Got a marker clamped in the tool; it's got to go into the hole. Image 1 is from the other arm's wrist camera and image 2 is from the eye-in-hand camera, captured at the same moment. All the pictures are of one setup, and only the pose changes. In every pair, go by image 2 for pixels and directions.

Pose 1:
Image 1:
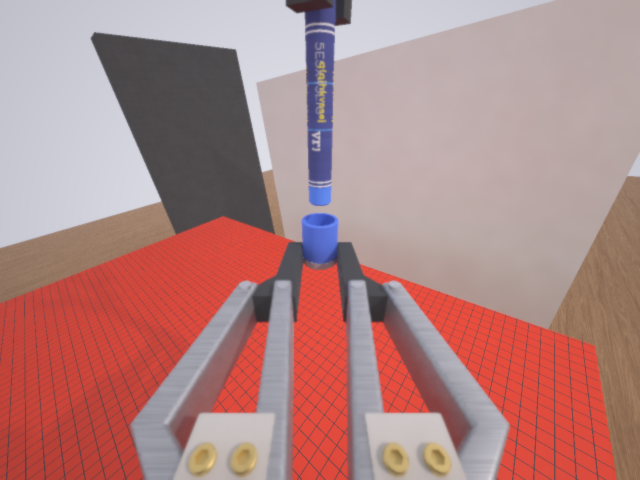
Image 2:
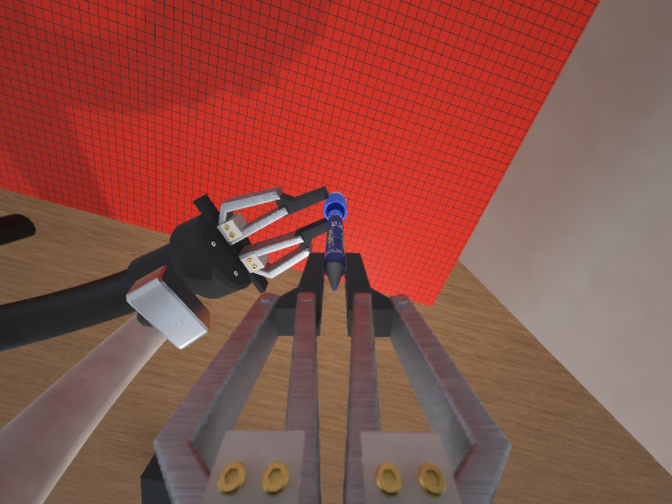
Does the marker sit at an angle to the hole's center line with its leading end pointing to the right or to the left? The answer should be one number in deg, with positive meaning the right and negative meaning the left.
0
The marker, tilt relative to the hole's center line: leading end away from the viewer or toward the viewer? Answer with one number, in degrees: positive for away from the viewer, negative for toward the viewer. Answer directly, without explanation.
0
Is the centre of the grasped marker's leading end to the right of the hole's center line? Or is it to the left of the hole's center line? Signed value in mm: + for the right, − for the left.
0.0
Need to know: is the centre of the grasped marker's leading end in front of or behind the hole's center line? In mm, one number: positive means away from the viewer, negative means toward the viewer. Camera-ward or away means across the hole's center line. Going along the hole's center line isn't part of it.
0.0

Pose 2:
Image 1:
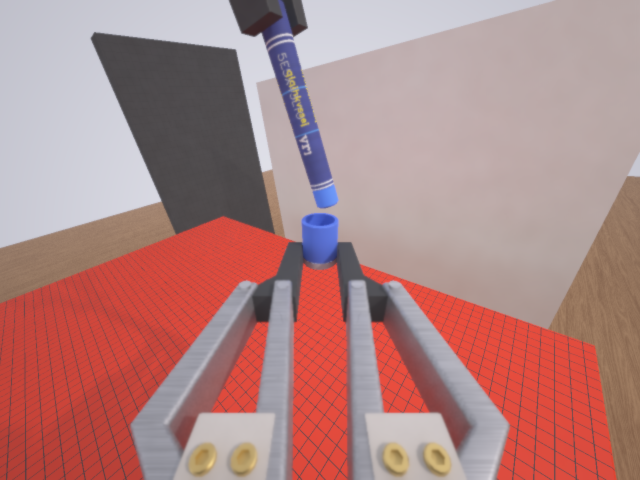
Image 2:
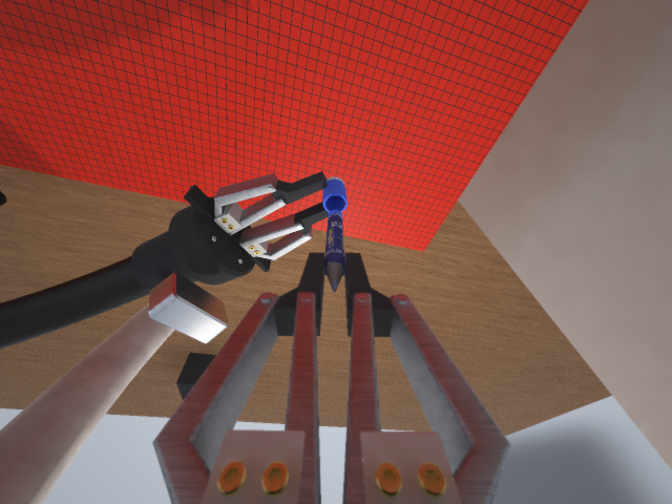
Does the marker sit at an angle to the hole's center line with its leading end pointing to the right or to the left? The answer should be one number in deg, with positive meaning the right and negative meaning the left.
2
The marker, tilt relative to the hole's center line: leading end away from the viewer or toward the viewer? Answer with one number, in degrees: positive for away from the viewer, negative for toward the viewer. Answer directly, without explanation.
18
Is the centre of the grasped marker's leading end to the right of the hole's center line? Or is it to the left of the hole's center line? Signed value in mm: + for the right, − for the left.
-0.8
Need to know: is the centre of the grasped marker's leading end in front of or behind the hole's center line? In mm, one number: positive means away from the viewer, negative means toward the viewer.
4.8

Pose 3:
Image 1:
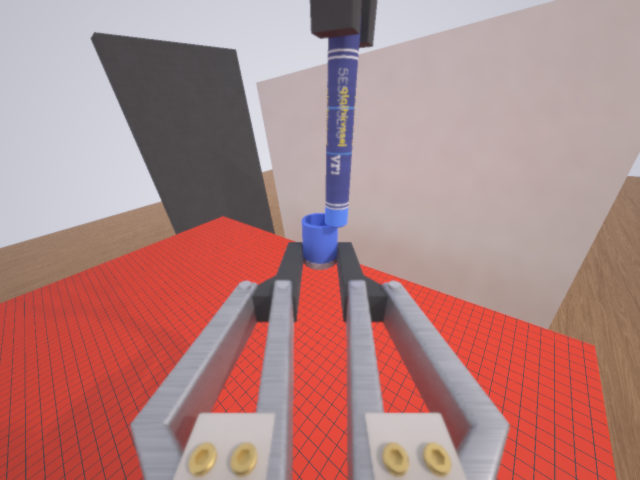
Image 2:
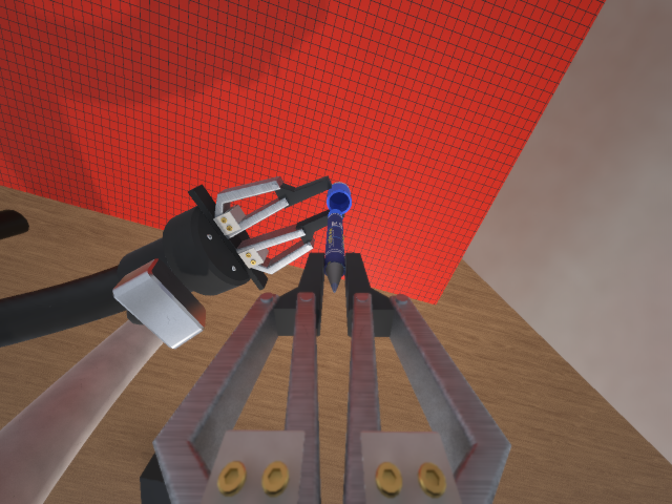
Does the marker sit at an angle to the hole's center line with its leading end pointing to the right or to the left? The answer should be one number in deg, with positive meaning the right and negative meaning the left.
0
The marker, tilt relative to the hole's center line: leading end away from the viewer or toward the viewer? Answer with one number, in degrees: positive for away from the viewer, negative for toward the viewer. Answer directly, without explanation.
0
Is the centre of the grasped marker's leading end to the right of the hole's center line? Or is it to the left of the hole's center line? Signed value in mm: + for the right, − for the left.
-3.2
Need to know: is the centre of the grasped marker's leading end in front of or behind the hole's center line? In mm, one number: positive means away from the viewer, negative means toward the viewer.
10.3

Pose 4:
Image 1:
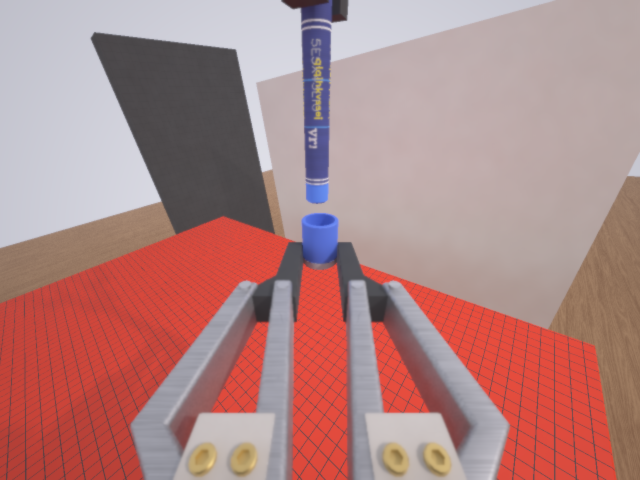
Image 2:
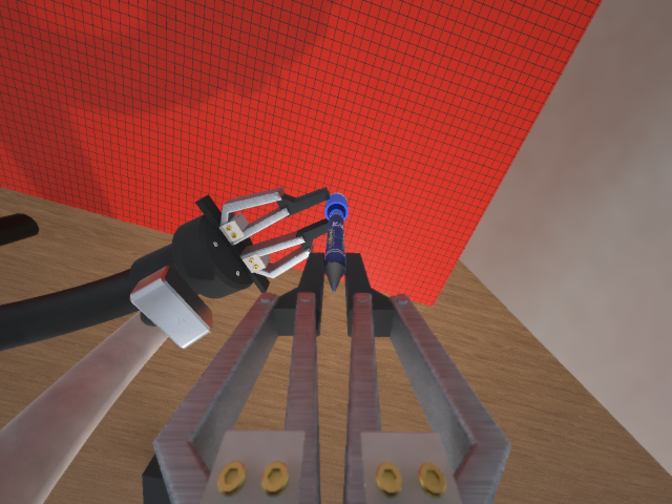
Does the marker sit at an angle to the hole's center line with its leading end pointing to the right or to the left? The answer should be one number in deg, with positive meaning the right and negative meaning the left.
0
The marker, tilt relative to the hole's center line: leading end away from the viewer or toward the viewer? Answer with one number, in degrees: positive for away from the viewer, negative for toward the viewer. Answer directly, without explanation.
0
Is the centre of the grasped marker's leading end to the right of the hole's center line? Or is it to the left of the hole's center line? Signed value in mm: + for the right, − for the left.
-0.1
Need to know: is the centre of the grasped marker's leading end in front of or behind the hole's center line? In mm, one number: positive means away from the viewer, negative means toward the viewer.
-1.6

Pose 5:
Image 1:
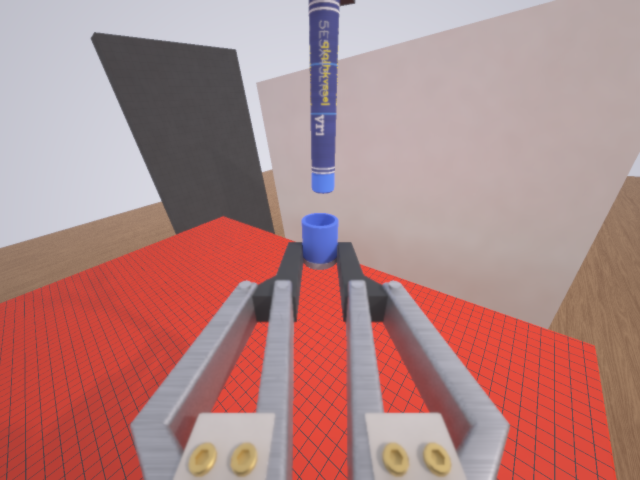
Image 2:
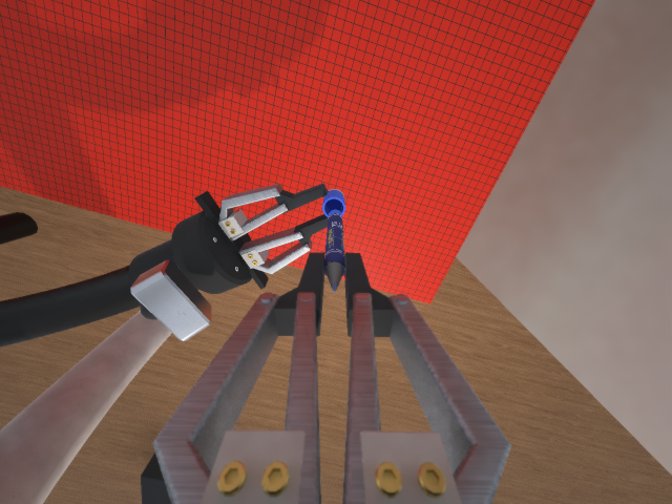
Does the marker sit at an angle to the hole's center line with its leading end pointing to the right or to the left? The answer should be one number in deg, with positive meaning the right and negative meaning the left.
0
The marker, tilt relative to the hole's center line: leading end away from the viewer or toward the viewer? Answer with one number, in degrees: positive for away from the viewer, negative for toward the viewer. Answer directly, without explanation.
0
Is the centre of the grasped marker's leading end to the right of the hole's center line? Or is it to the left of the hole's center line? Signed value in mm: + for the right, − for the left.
1.2
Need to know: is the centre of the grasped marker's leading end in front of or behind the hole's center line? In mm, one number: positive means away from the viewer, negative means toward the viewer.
1.1

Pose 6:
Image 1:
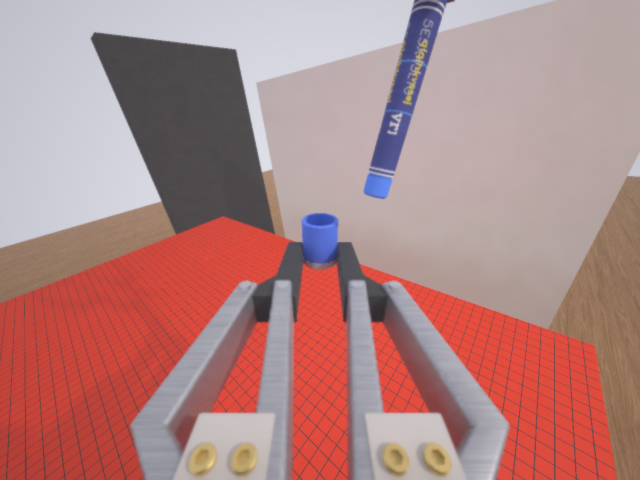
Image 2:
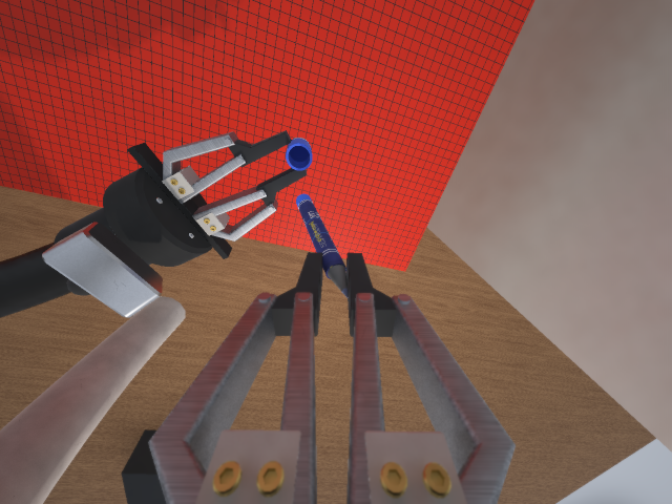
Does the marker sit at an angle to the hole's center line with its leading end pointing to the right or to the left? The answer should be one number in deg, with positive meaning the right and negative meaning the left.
-12
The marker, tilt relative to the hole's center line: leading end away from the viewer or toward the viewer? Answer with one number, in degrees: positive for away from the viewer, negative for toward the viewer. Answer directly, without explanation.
-7
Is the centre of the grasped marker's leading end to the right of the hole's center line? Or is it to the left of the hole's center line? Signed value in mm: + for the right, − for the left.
3.1
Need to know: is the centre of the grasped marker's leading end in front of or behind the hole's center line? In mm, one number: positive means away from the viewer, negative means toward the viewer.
27.3
